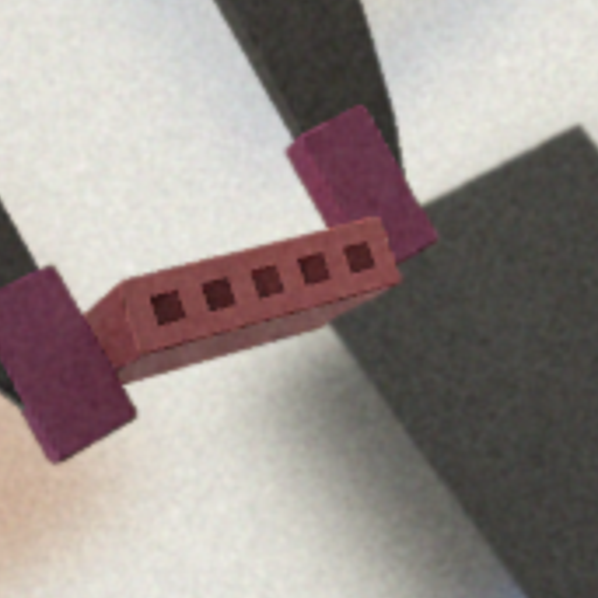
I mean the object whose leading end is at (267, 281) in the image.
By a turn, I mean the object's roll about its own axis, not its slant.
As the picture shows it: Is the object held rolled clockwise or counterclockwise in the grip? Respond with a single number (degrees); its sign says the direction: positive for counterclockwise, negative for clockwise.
-13
